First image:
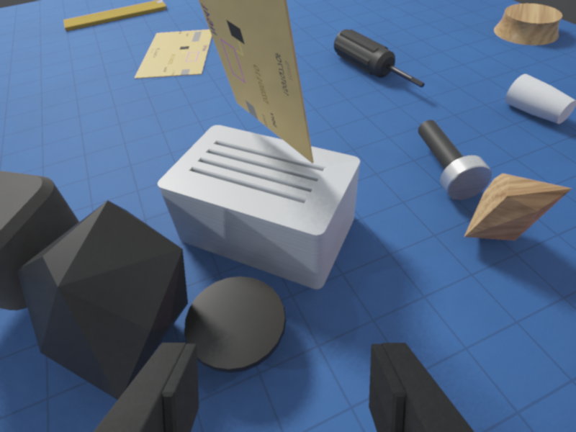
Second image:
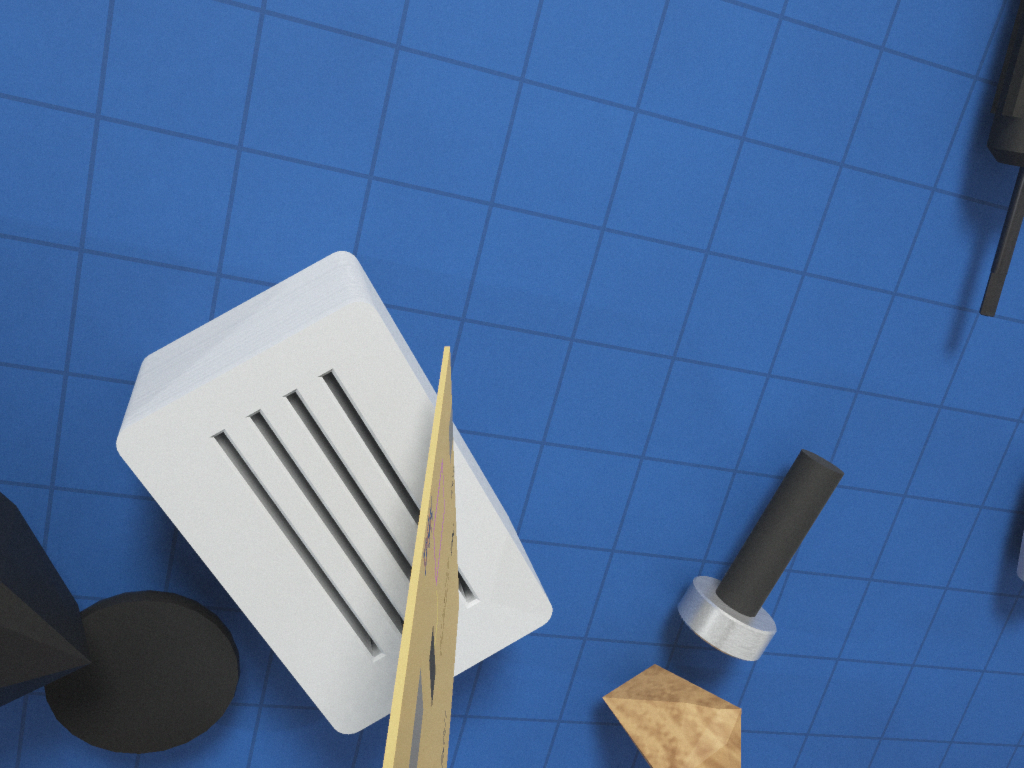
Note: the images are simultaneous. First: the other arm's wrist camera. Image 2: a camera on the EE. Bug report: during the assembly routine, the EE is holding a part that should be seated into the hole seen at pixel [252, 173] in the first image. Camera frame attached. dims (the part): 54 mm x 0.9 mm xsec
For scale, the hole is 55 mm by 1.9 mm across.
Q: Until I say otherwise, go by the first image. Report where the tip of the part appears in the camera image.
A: (272, 130)
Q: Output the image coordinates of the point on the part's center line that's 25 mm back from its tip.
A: (261, 89)
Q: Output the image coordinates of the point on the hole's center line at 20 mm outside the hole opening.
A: (246, 135)
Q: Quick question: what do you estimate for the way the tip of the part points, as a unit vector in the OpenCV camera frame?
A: [0.17, 0.47, 0.87]
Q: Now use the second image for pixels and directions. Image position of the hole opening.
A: (337, 534)
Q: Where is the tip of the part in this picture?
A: (452, 484)
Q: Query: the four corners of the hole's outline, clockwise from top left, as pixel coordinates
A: (251, 420), (261, 415), (412, 634), (404, 639)
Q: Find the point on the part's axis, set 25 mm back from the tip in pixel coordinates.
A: (443, 577)
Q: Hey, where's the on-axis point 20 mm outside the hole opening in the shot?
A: (346, 595)
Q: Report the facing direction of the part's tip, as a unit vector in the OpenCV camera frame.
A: [0.00, -0.47, 0.88]
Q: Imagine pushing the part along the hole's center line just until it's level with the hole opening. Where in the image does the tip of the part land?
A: (445, 467)
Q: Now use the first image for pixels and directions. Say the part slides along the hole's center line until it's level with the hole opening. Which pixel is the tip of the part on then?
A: (274, 143)
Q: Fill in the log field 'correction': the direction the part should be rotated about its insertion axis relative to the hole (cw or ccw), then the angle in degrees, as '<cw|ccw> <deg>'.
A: ccw 26
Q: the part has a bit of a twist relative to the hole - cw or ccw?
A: cw
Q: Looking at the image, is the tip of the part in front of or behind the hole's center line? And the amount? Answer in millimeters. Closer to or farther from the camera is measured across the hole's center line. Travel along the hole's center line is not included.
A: 20.1 mm behind
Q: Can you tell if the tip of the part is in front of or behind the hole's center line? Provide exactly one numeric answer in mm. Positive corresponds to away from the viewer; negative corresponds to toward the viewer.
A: 20.1
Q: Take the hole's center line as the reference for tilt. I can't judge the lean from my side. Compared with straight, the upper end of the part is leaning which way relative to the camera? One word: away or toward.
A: toward
